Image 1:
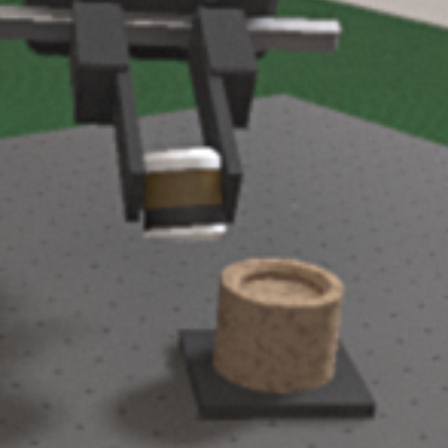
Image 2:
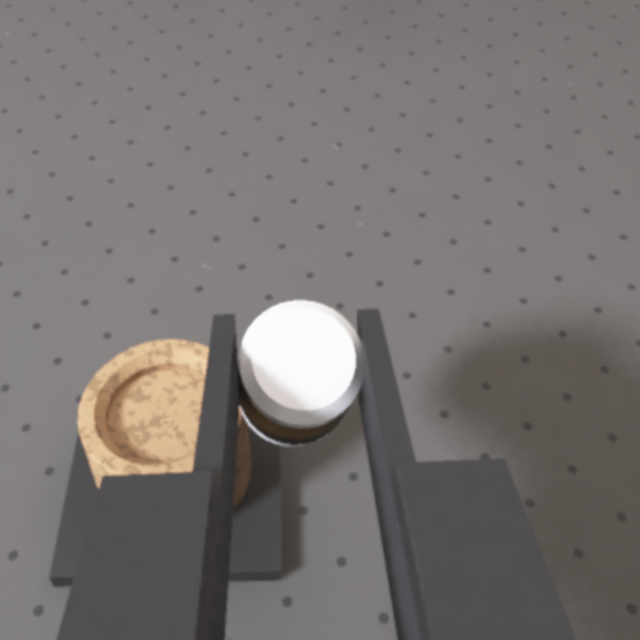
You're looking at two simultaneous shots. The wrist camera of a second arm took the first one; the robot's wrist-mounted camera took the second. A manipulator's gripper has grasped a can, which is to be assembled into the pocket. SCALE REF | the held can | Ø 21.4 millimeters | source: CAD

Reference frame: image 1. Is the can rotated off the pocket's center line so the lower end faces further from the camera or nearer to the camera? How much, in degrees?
Nearer, 20 degrees
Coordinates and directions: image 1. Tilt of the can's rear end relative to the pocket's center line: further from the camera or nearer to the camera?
Further
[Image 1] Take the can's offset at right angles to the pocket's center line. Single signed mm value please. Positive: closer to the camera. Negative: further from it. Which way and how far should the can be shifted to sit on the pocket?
-1.4
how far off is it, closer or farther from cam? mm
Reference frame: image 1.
closer, 1.4 mm
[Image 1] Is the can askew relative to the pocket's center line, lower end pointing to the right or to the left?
Right
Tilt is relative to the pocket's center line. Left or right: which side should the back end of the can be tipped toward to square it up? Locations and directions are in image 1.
Right
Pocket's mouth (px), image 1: [281, 280]
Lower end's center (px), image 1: [185, 241]
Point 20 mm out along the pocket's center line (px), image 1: [289, 211]
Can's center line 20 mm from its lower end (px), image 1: [179, 167]
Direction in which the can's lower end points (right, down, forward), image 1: [0.07, 1.00, 0.01]
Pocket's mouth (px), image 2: [161, 404]
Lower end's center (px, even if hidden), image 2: [292, 391]
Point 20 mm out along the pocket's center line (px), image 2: [148, 343]
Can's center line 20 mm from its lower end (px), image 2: [301, 363]
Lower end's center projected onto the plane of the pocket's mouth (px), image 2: [293, 418]
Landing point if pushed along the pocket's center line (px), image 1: [182, 274]
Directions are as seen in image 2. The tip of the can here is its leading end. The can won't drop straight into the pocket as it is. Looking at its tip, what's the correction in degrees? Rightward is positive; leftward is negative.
+2°
